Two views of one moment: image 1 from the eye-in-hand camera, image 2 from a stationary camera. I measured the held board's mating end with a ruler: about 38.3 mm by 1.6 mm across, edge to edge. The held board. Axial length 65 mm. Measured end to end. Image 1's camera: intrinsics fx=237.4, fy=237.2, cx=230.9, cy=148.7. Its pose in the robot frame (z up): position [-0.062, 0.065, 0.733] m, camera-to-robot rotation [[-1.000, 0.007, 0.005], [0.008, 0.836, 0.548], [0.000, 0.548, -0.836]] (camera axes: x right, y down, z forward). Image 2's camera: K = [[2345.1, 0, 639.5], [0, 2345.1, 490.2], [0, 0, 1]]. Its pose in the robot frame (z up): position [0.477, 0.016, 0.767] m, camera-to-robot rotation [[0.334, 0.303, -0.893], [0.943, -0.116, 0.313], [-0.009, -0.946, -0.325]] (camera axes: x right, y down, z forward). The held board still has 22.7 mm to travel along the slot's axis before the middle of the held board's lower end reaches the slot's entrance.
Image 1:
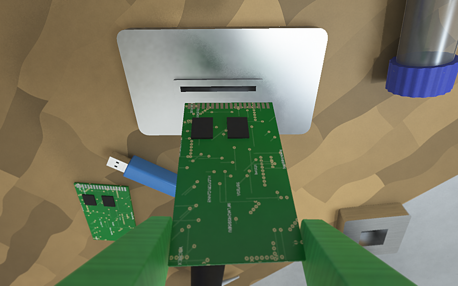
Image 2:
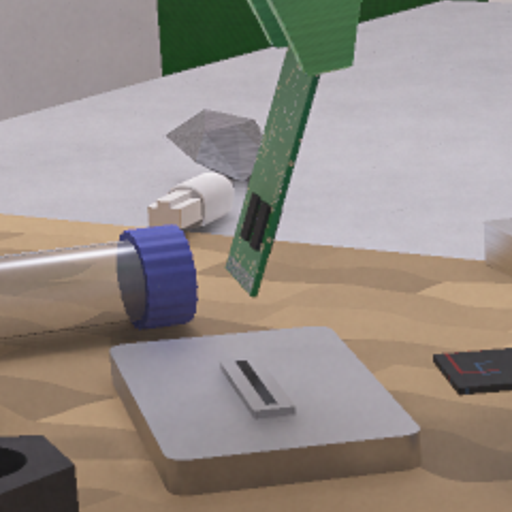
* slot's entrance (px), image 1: (218, 89)
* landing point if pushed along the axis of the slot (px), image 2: (246, 375)
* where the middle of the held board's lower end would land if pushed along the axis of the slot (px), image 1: (229, 86)

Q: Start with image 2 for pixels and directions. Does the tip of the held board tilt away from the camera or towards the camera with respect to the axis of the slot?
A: towards

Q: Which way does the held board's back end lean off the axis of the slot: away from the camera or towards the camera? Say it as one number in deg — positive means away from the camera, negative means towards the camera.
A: +6
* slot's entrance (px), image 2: (255, 381)
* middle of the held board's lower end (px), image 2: (240, 283)
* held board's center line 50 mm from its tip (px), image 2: (299, 76)

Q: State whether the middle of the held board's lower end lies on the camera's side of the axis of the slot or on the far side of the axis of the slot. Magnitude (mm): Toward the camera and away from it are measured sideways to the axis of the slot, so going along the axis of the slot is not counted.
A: far side, 6 mm

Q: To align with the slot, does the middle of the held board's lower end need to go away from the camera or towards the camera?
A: towards

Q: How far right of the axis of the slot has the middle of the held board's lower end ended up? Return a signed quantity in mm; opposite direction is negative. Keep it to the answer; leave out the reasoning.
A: -2

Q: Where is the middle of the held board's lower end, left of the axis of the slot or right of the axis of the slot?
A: left

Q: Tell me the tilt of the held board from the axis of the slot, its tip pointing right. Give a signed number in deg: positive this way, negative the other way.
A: -19
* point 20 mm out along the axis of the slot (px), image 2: (250, 299)
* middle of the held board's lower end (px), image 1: (228, 103)
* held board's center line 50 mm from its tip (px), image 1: (235, 212)
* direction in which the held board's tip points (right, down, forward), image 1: [-0.05, -0.80, 0.60]
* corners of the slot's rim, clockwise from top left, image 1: (180, 86), (256, 86), (255, 91), (180, 91)
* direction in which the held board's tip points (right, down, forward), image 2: [-0.30, 0.94, 0.16]

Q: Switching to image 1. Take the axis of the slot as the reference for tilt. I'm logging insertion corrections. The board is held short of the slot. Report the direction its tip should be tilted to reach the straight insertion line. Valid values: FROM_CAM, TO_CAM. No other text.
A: FROM_CAM

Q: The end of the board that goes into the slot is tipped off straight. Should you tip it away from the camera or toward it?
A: away
